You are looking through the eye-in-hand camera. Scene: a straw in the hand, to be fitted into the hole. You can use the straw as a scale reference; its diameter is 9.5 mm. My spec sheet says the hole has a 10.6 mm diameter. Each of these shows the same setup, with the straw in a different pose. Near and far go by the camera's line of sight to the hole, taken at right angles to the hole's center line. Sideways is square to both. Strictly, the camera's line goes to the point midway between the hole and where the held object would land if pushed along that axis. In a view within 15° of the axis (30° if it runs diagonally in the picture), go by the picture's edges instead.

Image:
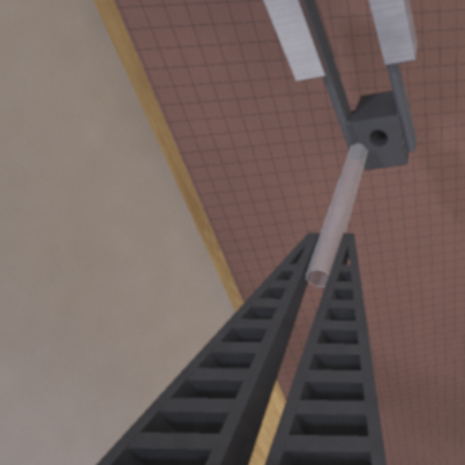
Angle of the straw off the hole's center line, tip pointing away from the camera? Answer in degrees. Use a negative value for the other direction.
-1.0
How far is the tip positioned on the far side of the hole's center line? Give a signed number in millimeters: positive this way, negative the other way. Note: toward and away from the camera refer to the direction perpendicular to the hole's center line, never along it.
6
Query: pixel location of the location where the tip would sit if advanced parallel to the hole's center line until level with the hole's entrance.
(361, 143)
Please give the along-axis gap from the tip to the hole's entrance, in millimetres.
10 mm

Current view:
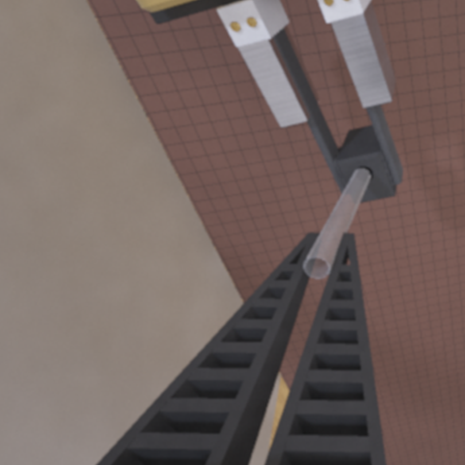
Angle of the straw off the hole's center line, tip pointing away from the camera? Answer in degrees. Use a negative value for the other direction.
10.8
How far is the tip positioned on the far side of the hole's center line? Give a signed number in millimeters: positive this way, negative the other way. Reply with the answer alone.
-2
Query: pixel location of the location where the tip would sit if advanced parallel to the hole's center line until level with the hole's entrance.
(363, 170)
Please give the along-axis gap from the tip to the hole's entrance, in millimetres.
6 mm

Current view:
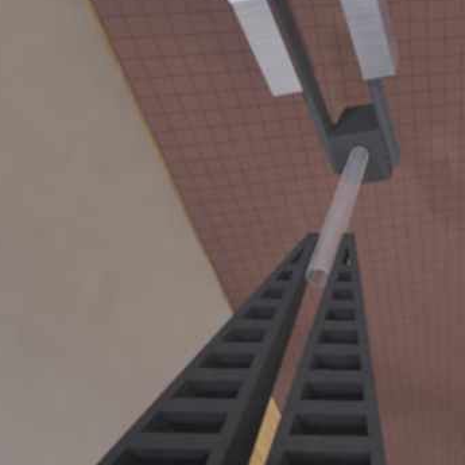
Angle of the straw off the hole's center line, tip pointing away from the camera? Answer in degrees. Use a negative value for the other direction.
0.0
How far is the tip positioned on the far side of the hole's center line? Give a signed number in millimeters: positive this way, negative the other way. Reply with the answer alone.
0
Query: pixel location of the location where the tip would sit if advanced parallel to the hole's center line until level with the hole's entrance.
(360, 153)
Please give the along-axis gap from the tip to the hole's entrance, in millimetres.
0 mm

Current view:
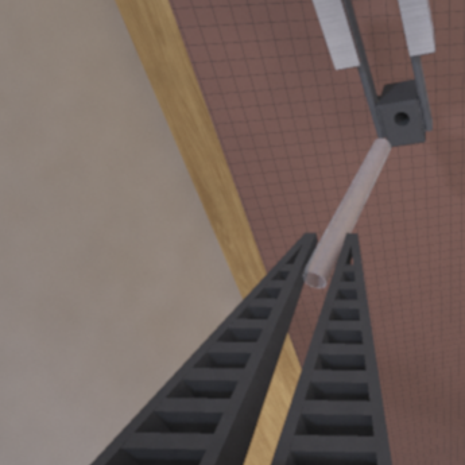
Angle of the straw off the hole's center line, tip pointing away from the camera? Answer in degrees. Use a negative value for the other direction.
-6.8
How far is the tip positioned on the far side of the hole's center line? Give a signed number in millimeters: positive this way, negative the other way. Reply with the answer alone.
-7
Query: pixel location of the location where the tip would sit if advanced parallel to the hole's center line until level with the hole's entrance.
(392, 106)
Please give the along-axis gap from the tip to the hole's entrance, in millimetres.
55 mm

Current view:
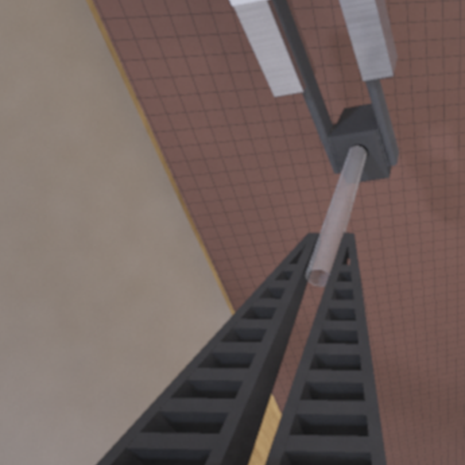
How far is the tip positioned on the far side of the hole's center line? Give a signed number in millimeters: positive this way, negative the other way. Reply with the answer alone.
-2
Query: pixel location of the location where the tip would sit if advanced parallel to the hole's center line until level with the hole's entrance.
(359, 149)
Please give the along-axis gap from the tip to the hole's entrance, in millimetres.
4 mm

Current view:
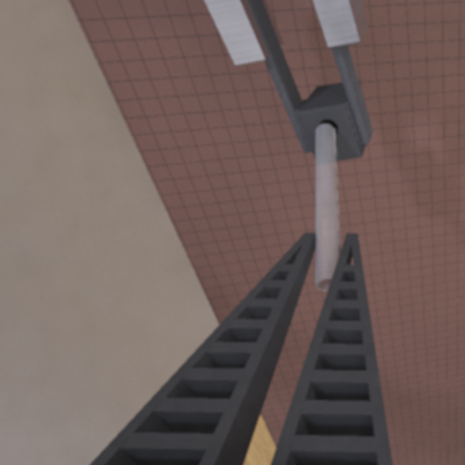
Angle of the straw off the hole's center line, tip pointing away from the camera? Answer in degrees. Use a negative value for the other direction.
-5.3
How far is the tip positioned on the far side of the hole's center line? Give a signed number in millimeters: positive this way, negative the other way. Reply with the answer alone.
0
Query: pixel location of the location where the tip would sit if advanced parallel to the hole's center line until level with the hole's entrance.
(327, 127)
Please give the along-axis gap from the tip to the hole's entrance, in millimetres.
4 mm

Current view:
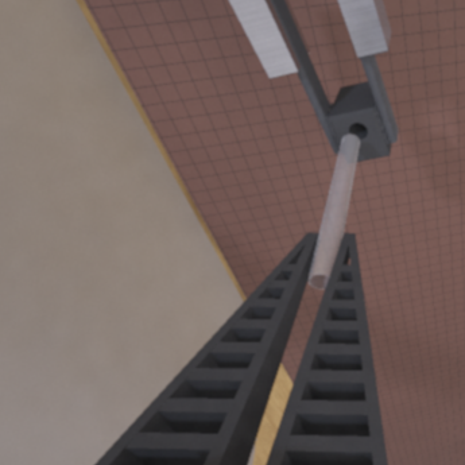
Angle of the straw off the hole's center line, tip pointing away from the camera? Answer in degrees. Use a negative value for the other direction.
-2.6
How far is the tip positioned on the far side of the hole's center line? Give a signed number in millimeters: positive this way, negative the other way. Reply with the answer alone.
1
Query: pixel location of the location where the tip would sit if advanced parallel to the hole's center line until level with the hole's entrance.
(353, 131)
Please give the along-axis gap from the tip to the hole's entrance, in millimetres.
11 mm

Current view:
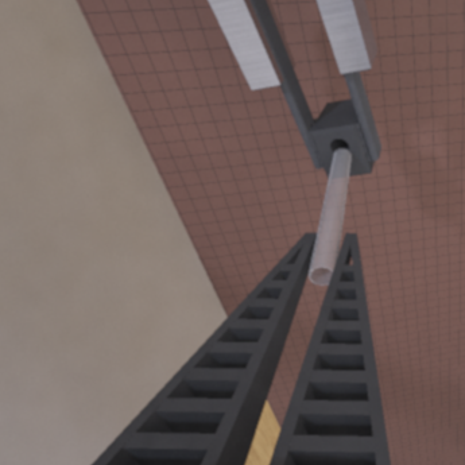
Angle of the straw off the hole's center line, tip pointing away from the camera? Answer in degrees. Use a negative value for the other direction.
4.4
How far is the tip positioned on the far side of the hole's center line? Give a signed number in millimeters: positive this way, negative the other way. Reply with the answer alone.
2
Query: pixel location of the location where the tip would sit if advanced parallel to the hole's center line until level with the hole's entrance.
(344, 152)
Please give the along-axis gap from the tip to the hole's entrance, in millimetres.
4 mm
